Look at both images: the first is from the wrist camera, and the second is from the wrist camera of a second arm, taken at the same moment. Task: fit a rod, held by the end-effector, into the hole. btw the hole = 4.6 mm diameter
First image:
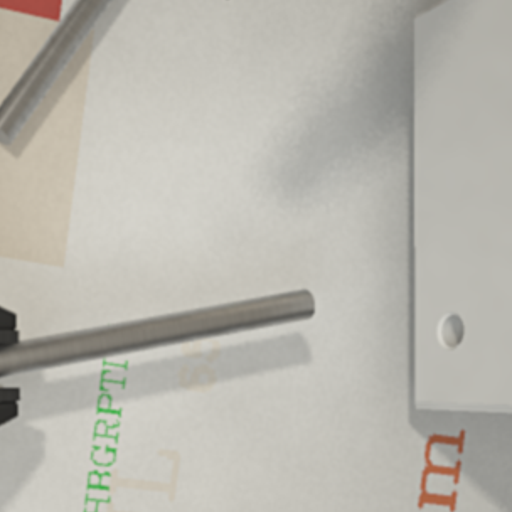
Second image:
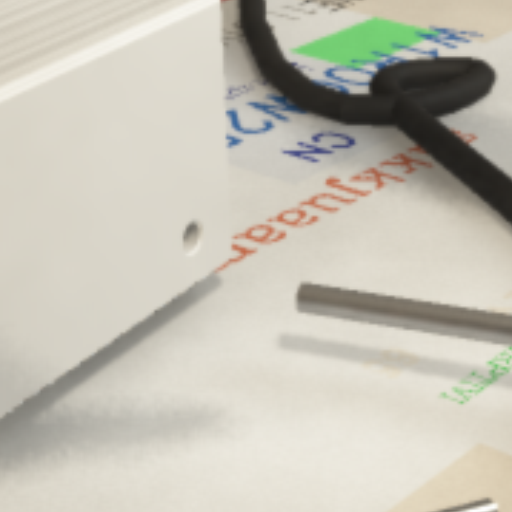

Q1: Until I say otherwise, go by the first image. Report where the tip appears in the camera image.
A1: (306, 304)
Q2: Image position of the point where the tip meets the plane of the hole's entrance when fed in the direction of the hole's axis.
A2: (435, 303)
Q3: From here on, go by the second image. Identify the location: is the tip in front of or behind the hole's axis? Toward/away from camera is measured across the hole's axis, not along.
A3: In front
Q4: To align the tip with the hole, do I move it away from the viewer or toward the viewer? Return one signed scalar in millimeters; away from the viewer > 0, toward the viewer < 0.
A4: 2.1
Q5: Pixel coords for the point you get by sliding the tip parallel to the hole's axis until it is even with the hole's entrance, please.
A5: (178, 265)
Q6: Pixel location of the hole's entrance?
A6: (192, 238)
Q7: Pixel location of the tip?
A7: (301, 297)
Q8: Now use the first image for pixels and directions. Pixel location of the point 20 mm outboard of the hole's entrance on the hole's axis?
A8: (326, 332)
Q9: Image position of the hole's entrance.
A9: (450, 331)
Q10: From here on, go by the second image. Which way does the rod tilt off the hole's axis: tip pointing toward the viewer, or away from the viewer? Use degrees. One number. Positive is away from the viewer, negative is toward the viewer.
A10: -8
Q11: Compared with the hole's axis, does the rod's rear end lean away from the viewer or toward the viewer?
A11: Away
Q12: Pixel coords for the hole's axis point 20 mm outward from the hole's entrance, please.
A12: (307, 266)
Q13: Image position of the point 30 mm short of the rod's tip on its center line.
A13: (501, 328)
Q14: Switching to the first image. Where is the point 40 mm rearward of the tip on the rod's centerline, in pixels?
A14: (40, 353)
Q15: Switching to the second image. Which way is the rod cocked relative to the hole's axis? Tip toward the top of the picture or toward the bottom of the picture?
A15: Down
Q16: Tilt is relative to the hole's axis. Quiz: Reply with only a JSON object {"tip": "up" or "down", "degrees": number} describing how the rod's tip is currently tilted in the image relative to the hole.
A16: {"tip": "down", "degrees": 5}
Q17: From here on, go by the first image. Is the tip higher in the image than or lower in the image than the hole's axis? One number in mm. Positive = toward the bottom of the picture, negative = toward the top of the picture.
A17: -4.0
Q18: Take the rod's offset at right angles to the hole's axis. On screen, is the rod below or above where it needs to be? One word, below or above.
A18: above
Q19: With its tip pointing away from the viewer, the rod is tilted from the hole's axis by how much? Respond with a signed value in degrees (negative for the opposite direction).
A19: 1
